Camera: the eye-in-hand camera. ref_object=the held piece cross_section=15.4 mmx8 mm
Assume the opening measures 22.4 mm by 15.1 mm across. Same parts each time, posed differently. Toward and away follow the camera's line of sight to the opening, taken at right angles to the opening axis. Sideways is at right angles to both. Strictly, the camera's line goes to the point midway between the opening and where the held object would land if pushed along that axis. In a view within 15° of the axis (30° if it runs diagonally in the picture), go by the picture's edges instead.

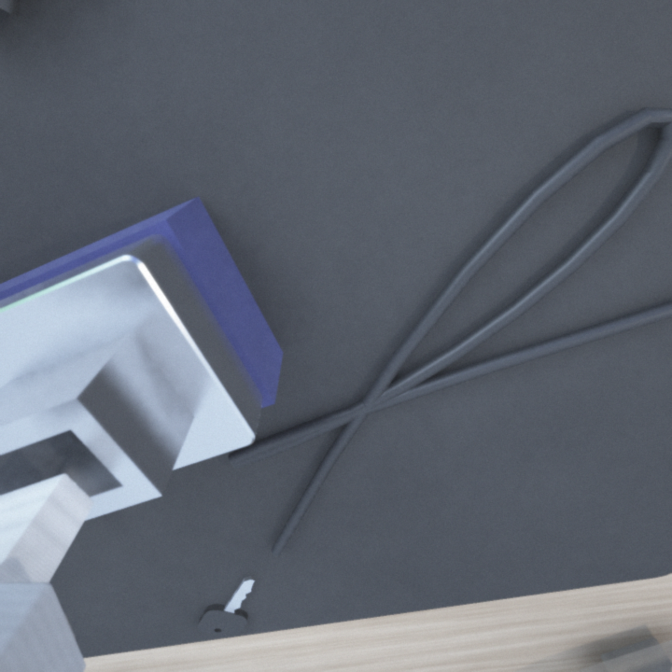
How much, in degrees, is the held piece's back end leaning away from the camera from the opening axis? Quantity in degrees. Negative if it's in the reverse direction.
0
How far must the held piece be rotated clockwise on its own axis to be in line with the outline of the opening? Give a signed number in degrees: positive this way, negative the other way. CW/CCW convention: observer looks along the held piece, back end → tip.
0
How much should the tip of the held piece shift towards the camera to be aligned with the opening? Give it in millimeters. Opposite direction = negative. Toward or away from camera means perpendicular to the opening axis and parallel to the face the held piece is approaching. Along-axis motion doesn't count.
1.0
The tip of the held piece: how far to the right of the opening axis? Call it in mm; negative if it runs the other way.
2.0
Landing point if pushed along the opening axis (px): x=55, y=484

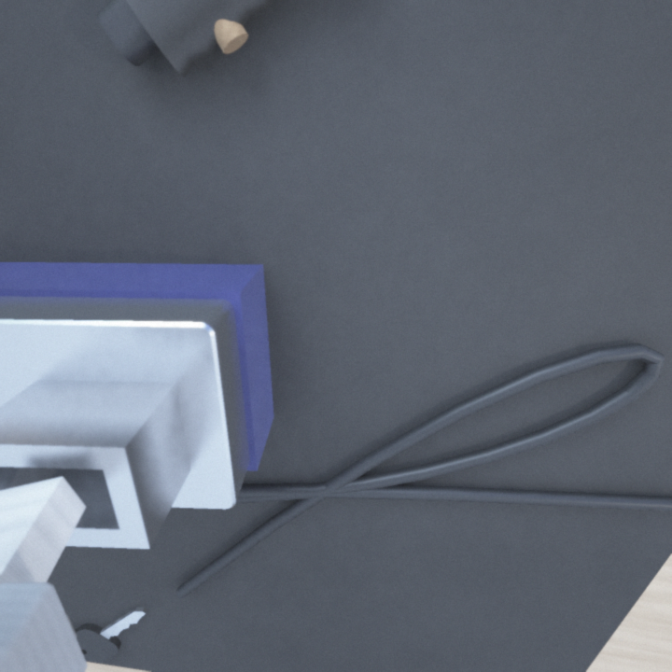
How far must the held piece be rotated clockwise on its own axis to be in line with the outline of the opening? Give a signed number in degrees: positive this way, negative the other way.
12
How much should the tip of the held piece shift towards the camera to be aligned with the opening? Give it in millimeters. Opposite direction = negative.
-2.6
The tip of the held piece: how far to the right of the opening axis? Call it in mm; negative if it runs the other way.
-2.6
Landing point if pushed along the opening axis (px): x=48, y=483

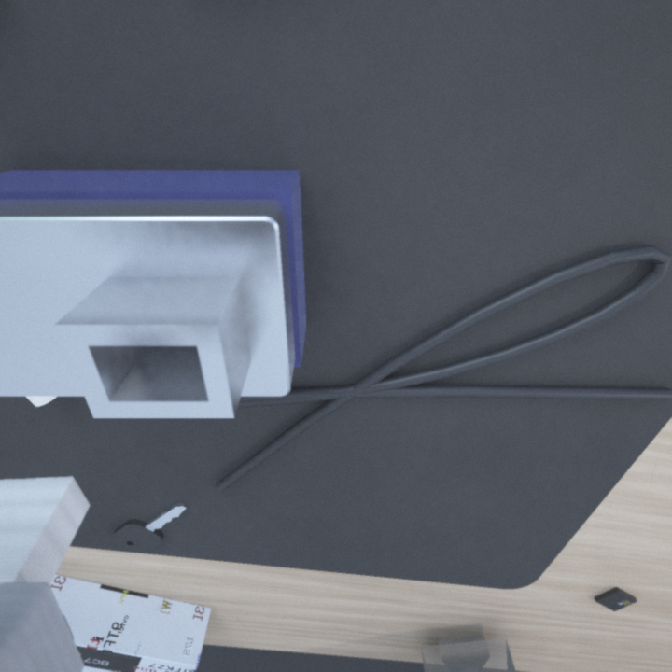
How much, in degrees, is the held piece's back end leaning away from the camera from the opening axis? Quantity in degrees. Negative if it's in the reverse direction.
1
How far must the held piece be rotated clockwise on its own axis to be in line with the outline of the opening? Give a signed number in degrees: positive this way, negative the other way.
1
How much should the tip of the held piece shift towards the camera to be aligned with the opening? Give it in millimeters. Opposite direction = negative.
13.8
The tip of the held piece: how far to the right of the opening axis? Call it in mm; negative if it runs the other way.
-5.2
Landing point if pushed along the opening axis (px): x=102, y=402

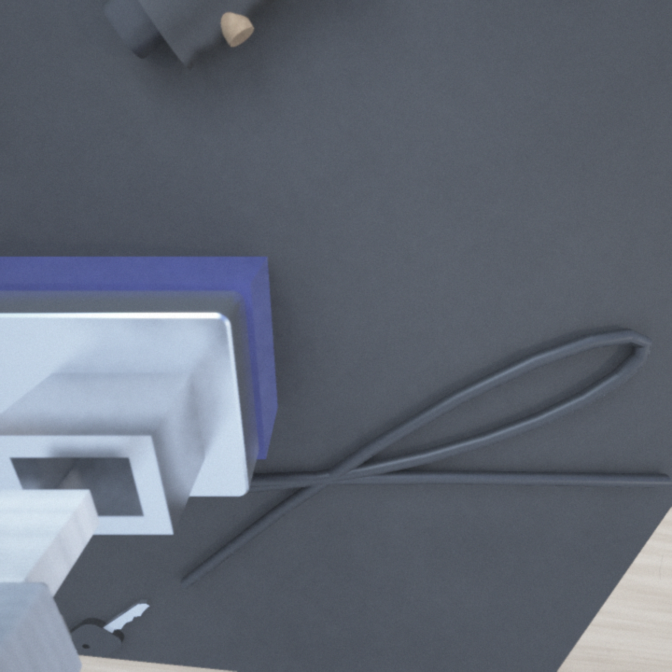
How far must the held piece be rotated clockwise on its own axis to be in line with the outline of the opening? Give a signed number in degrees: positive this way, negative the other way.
0
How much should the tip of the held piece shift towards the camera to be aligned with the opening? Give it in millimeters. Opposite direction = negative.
-0.4
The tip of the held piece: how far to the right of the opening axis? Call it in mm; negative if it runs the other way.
-1.8
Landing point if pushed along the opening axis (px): x=71, y=482

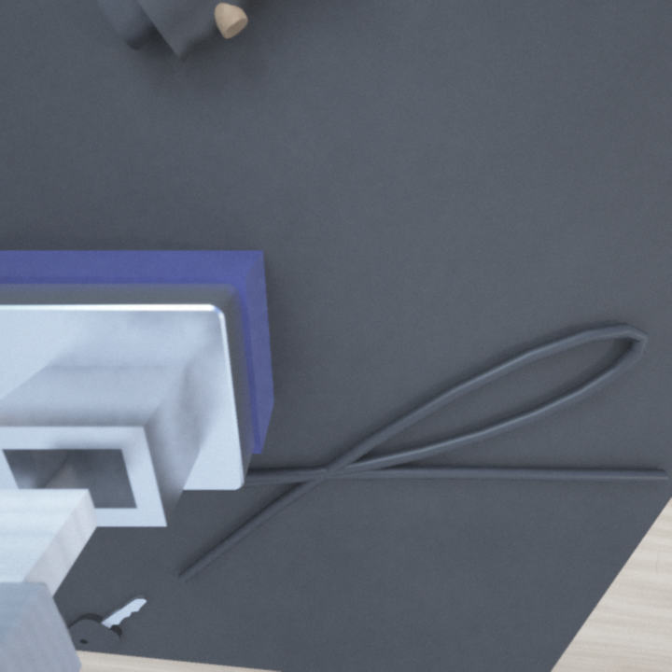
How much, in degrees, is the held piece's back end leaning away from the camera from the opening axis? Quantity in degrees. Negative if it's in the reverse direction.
0
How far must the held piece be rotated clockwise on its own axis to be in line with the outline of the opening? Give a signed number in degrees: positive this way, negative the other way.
0
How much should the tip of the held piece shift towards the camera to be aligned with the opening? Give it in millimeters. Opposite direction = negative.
0.0
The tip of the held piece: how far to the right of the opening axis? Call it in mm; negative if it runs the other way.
0.0
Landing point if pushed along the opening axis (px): x=72, y=479

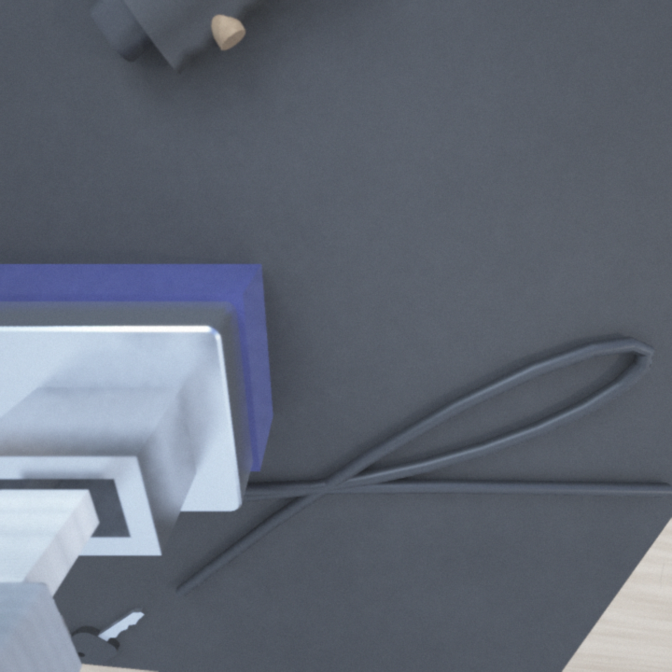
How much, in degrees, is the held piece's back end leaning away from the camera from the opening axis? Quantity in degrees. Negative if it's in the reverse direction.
0
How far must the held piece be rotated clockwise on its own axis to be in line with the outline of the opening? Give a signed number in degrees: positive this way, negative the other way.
0
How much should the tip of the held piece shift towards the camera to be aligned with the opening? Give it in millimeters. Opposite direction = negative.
-2.4
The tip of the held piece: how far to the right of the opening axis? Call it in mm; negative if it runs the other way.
-2.0
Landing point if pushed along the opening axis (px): x=58, y=496

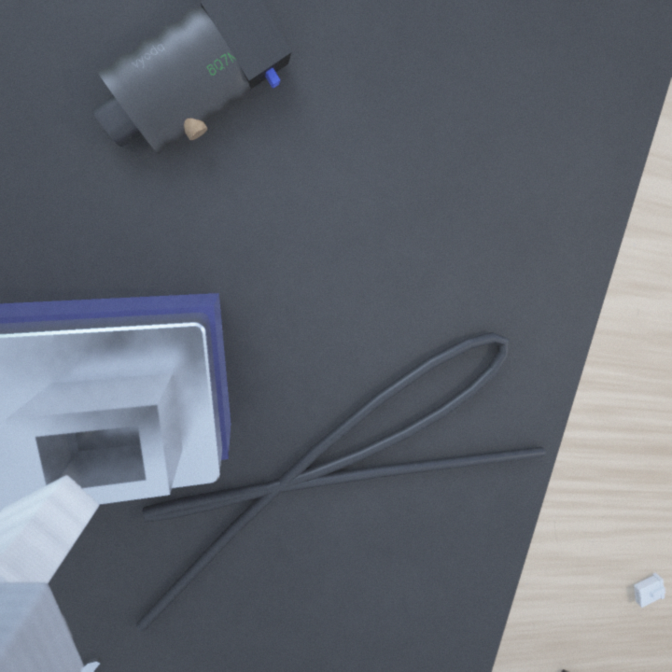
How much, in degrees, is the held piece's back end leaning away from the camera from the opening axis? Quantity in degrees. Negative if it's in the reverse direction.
15
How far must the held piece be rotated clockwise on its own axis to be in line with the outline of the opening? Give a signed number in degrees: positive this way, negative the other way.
30
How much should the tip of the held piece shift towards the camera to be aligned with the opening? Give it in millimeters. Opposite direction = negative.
-6.4
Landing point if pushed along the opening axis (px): x=100, y=435

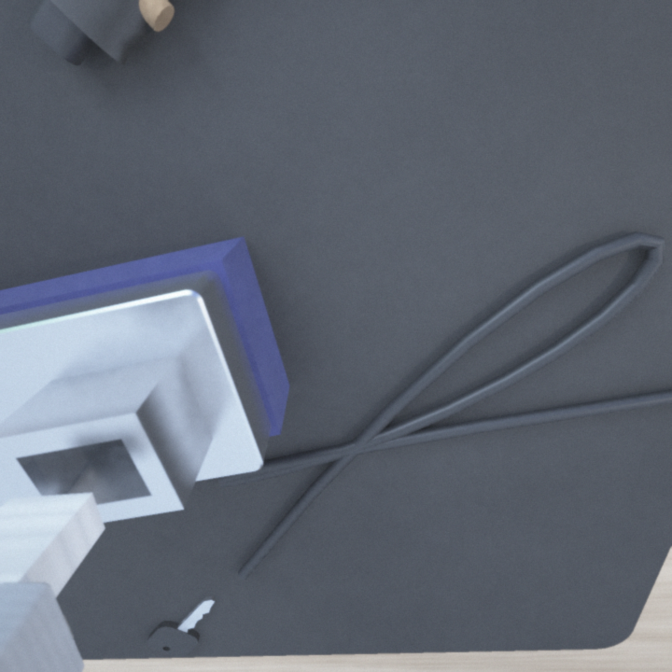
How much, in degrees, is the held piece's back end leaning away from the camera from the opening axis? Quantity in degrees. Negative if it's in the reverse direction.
-3
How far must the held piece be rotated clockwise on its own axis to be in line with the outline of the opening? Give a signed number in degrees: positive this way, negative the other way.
-6
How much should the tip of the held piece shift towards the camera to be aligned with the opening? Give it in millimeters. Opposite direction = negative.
-0.3
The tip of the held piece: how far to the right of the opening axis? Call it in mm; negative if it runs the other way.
0.0
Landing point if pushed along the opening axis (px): x=86, y=476
